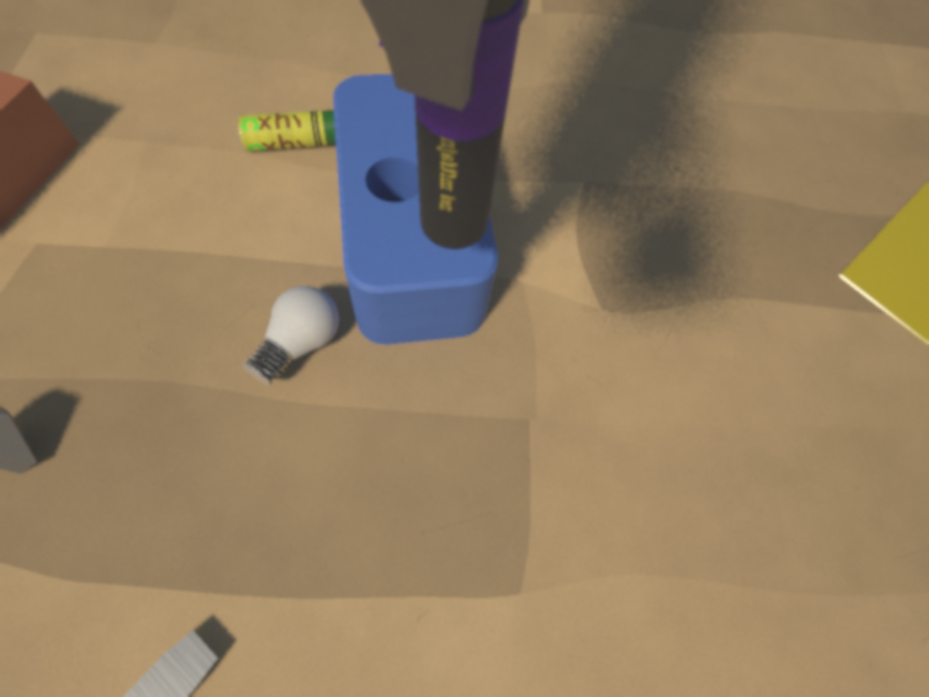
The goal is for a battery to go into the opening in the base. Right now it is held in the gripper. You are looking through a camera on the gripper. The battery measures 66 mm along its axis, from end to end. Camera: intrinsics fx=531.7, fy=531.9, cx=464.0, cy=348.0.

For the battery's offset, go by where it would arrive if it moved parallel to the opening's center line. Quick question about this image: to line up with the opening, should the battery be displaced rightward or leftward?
It should be displaced leftward.
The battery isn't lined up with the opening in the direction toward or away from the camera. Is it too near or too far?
Too near
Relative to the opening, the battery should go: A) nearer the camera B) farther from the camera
B
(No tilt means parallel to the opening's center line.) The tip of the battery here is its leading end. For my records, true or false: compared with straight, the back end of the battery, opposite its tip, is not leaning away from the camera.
True
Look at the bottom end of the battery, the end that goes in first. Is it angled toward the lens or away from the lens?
away
